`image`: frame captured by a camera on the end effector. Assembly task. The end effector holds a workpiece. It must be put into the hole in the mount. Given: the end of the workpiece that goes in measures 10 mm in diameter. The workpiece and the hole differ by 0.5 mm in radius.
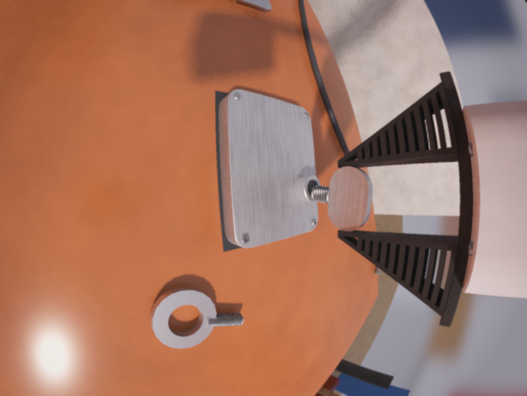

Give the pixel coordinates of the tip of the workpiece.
[316, 193]

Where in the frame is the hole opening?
[313, 188]

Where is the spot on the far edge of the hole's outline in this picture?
[318, 188]

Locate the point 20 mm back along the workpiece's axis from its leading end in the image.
[344, 198]

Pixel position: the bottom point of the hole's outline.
[313, 197]

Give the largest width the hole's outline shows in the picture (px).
18 px

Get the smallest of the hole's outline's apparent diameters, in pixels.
11 px

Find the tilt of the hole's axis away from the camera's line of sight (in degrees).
52°

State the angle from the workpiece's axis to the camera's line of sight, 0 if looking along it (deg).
54°

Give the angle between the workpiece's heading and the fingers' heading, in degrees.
9°

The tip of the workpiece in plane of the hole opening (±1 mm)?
Yes

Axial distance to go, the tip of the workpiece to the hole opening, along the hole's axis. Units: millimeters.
1 mm

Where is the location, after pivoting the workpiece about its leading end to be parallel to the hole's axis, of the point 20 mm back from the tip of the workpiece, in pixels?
[344, 192]

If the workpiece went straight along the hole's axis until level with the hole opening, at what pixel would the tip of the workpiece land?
[315, 193]

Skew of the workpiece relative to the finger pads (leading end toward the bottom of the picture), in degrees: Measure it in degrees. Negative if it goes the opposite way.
-9

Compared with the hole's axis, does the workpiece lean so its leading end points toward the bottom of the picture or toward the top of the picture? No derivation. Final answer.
Up

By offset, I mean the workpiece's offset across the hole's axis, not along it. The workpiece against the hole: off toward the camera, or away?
away

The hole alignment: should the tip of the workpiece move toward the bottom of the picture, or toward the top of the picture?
Up

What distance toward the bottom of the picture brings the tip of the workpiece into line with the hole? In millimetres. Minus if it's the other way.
-3
